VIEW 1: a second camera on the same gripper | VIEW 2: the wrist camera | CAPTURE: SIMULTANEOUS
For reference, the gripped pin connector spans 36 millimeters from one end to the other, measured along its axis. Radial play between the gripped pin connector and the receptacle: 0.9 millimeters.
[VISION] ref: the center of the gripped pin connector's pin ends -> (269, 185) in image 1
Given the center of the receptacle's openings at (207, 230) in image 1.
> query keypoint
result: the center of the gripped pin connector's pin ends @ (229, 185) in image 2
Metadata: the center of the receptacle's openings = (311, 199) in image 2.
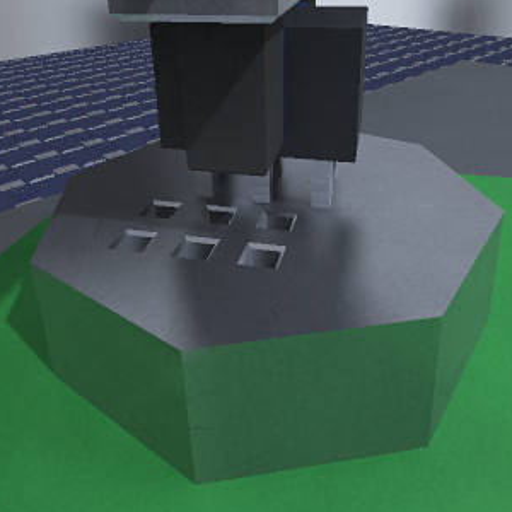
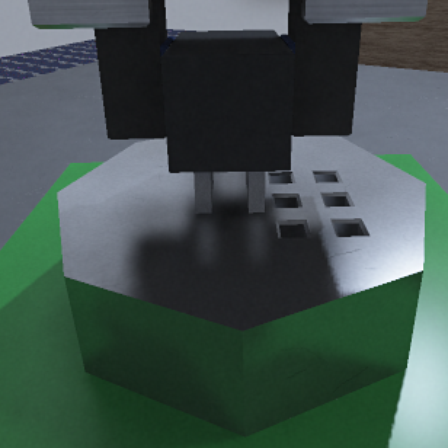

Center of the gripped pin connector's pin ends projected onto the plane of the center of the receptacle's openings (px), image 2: (229, 187)
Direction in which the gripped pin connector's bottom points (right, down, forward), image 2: [0.02, 0.93, 0.37]
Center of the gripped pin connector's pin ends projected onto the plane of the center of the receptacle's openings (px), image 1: (269, 187)
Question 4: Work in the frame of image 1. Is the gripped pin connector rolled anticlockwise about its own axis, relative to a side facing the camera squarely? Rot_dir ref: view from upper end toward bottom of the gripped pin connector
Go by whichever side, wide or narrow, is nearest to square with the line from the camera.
No
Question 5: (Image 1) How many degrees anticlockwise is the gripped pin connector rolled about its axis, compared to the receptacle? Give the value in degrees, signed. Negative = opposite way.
1
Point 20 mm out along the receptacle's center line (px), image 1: (199, 128)
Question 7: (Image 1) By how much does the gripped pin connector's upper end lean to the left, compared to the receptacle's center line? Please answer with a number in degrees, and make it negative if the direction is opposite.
-1
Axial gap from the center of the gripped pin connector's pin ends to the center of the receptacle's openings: 1 mm
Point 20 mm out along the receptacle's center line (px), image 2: (315, 120)
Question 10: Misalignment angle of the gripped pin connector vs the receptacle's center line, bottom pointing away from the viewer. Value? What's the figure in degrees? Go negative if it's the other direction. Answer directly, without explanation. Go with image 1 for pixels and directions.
1
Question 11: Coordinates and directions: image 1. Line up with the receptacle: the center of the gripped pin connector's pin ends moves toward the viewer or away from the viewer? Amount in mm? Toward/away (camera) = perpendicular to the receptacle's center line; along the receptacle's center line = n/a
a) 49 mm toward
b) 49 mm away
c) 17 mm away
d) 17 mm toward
d
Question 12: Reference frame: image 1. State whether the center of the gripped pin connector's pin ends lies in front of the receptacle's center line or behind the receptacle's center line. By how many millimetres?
Behind, 17 mm
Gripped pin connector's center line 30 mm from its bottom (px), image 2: (227, 68)
